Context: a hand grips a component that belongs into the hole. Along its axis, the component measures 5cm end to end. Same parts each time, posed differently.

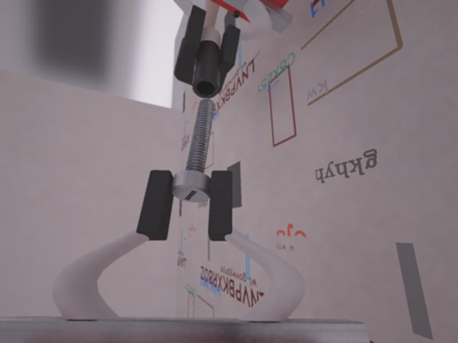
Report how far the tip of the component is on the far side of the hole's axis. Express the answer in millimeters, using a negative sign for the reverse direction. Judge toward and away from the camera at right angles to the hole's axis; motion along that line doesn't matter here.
-2.2
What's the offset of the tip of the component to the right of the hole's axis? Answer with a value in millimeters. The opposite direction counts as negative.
1.3
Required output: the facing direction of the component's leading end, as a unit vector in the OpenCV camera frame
[0.08, -0.86, 0.50]

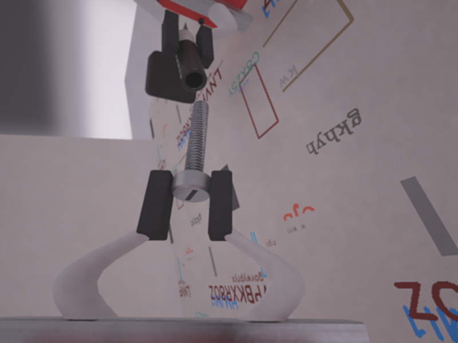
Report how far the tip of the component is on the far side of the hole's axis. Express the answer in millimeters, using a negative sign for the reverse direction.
0.6
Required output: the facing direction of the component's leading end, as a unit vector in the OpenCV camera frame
[0.01, -0.85, 0.53]

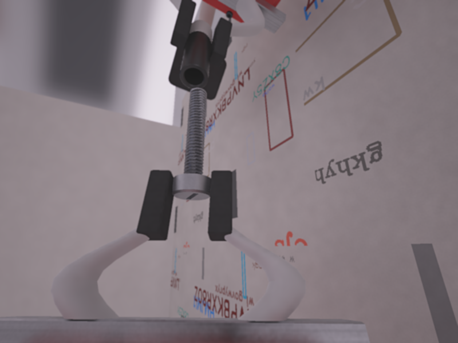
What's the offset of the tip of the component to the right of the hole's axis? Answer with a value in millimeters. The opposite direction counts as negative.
3.1
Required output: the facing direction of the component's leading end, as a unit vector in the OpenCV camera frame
[0.00, -0.94, 0.35]

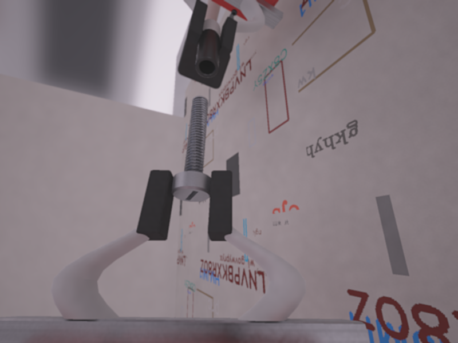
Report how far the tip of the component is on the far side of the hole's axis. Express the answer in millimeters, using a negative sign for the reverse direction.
-8.0
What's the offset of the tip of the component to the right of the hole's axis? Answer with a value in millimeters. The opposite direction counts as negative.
-1.7
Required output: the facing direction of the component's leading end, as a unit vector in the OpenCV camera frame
[0.01, -0.88, 0.47]

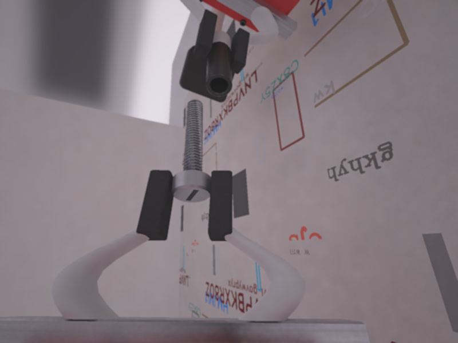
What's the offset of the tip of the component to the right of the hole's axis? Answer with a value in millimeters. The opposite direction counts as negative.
-11.8
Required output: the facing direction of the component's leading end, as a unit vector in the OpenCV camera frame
[-0.06, -0.86, 0.51]

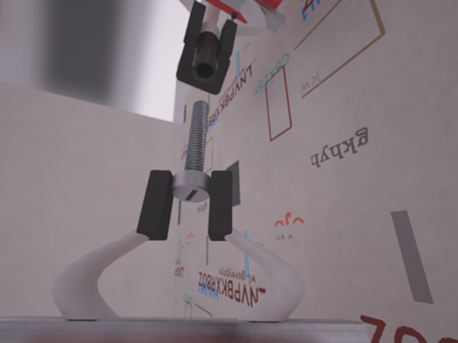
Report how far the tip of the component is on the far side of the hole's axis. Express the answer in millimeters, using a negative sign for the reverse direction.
0.0
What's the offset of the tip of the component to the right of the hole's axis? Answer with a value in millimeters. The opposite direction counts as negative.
0.0
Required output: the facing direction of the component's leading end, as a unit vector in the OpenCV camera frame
[0.01, -0.85, 0.53]

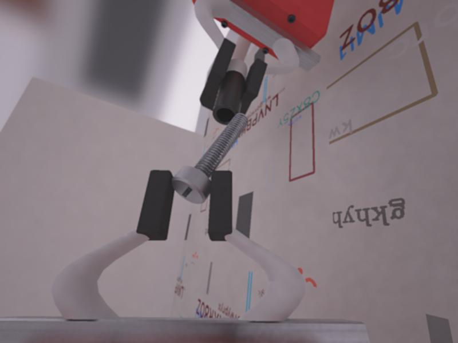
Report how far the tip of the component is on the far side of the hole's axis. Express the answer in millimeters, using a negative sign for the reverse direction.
-3.0
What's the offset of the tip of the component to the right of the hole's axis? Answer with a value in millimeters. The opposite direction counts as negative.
8.7
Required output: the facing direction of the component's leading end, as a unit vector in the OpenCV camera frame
[0.45, -0.69, 0.56]

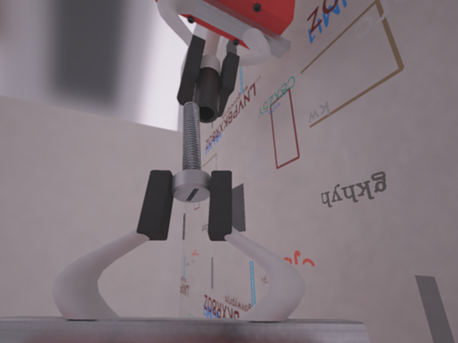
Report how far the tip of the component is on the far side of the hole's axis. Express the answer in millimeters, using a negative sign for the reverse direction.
-3.4
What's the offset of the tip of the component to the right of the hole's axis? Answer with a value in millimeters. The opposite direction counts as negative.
-7.3
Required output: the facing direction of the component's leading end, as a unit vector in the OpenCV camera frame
[-0.10, -0.83, 0.55]
